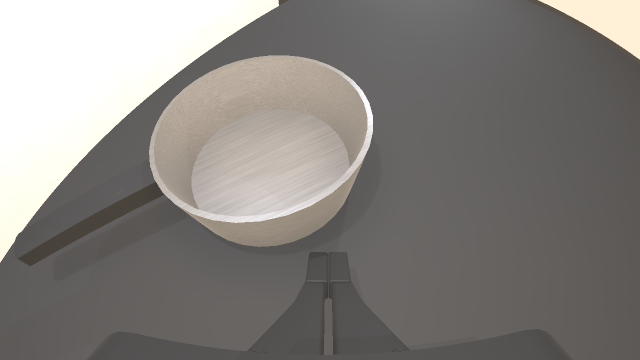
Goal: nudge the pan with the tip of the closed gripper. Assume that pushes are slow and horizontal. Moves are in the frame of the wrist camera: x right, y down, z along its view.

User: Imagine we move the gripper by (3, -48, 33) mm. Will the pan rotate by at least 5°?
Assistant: Yes

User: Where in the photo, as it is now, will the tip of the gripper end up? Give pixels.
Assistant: (332, 170)

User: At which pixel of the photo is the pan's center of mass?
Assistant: (252, 156)

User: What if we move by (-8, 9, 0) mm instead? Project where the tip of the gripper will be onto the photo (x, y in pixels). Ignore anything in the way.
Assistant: (312, 276)

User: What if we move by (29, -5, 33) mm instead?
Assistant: (371, 239)

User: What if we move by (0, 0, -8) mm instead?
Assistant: (328, 264)
